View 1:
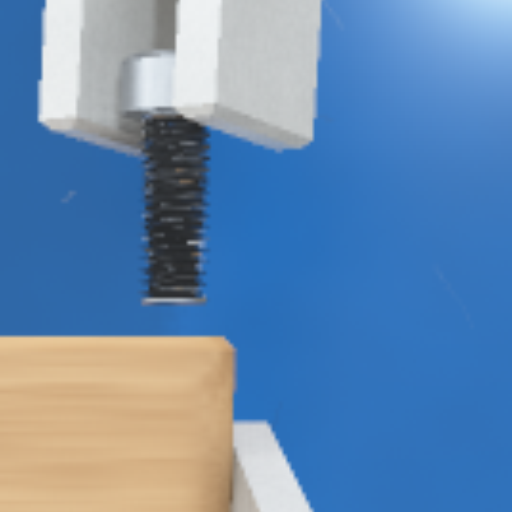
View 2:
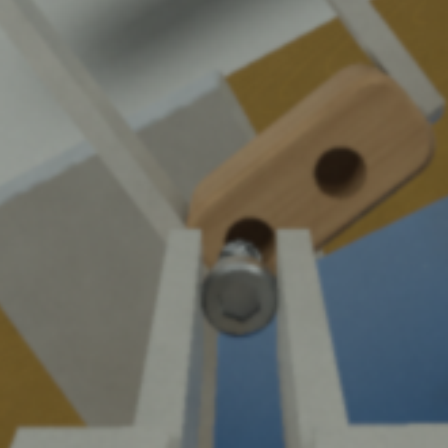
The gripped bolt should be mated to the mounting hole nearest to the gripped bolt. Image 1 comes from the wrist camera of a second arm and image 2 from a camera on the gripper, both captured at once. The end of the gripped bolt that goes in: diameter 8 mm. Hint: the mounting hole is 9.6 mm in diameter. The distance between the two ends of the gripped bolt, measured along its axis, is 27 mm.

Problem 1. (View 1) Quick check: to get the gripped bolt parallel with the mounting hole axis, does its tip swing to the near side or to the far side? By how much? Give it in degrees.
0°

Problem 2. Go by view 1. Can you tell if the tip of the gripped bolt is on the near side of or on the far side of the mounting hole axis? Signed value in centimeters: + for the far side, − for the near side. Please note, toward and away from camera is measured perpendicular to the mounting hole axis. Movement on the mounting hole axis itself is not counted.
0.1

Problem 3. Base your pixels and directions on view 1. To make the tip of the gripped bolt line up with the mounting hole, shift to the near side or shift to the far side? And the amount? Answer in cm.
0.1 cm to the near side
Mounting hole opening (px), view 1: [144, 335]
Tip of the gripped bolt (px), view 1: [173, 303]
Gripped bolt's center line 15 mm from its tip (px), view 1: [175, 167]
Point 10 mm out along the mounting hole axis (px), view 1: [145, 245]
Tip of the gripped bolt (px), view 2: [239, 262]
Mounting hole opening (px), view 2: [250, 242]
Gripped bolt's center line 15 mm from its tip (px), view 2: [239, 283]
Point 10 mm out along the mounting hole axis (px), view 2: [250, 255]
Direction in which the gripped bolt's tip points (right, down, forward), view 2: [-0.01, -0.29, 0.96]
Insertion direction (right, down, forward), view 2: [-0.01, -0.29, 0.96]
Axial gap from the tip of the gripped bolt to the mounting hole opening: 0.4 cm
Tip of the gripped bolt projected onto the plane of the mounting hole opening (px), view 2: [239, 257]
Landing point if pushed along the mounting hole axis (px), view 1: [173, 335]
